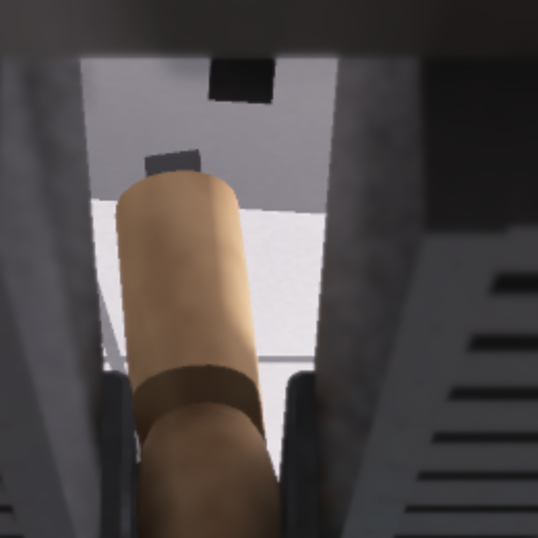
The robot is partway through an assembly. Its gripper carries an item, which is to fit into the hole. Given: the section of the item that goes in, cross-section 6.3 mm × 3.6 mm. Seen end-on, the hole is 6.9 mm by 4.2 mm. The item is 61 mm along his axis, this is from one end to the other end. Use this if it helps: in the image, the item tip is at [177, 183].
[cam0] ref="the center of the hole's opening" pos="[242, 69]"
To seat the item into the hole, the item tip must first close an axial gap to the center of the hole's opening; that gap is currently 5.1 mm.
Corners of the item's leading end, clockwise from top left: [143, 154], [199, 147], [209, 210], [156, 217]
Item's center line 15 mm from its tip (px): [195, 372]
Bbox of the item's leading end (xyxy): [143, 147, 209, 217]
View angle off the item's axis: 50°
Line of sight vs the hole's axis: 54°
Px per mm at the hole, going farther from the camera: 9.7
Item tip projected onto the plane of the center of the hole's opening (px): [181, 117]

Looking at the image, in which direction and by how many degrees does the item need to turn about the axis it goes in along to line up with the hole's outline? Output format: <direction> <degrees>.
clockwise 7

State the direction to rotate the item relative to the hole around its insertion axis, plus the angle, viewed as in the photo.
clockwise, 7°

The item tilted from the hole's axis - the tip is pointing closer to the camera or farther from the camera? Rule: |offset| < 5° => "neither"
Farther

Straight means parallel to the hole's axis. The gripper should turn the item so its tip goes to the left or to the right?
So the tip goes to the right.

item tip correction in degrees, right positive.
8

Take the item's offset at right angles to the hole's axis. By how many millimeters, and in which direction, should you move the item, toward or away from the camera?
5.5 mm toward the camera
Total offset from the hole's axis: 6.7 mm
